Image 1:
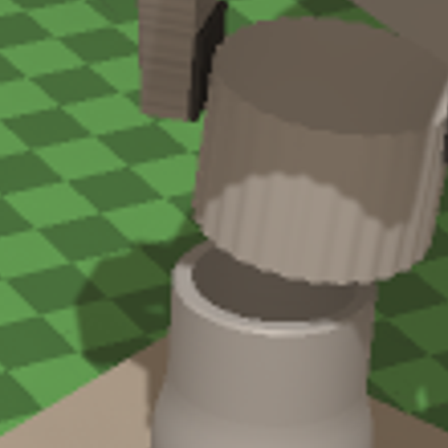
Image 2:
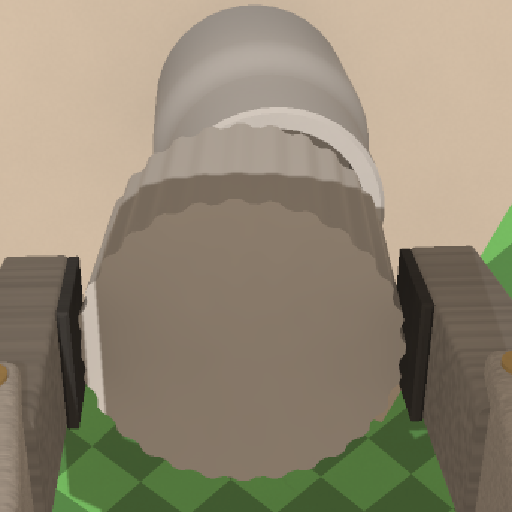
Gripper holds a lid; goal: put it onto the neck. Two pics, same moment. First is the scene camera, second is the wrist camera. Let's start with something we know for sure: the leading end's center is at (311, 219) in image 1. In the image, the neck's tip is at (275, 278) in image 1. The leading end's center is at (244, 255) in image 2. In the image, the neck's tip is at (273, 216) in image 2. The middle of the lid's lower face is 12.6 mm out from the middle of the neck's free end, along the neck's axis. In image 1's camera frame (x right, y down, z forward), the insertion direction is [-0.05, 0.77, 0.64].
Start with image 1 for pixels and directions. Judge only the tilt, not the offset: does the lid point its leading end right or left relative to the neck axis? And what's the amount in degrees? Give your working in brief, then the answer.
Leading end at (311, 219)
20 mm back along its center line: (329, 119)
If it were straight, that would be at (321, 117)
The difference has a component of 8.6 px right
At about 5.73 px/mm, that's 8.6 / 5.73 = 1.5 mm
Its rear end leans asin(1.5 / 20) = 4° that way, so its leading end points left
Answer: Left, 4 degrees
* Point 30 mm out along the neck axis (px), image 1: (287, 128)
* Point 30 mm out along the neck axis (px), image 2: (290, 301)
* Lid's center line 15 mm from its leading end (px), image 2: (242, 301)
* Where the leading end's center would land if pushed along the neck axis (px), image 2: (240, 223)
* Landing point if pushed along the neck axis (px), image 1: (306, 281)
